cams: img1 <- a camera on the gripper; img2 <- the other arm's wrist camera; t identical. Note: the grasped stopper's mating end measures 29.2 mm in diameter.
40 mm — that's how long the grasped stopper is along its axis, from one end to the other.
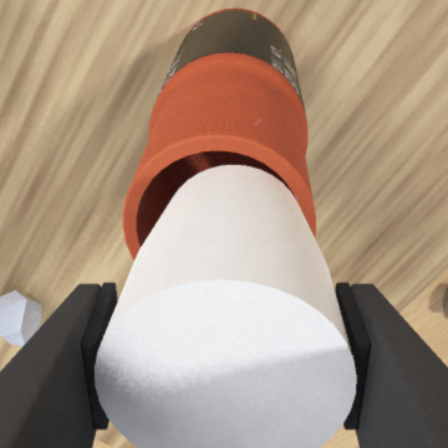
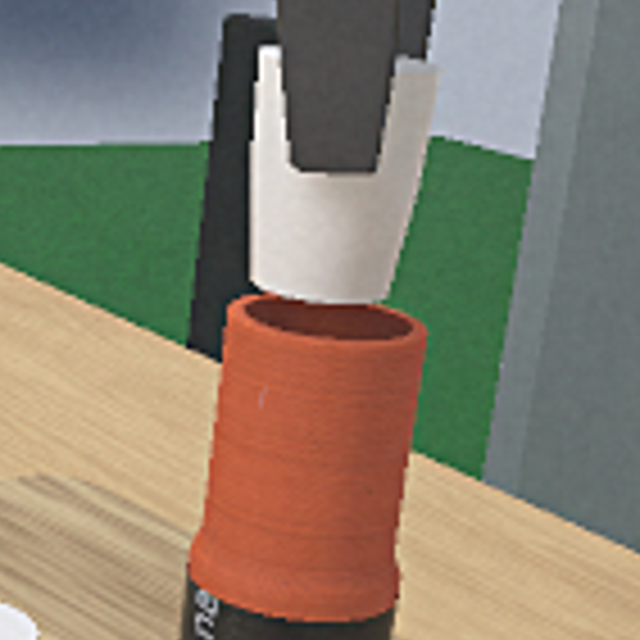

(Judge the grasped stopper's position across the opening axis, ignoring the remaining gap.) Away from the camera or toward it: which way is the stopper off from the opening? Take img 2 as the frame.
away

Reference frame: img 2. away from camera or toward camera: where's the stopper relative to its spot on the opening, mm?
away from camera, 3.2 mm

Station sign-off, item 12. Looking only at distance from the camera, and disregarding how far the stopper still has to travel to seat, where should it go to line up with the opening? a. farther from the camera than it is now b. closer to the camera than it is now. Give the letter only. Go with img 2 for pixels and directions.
b

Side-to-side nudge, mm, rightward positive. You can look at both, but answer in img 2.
2.0 mm

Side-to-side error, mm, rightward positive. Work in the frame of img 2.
-2.0 mm
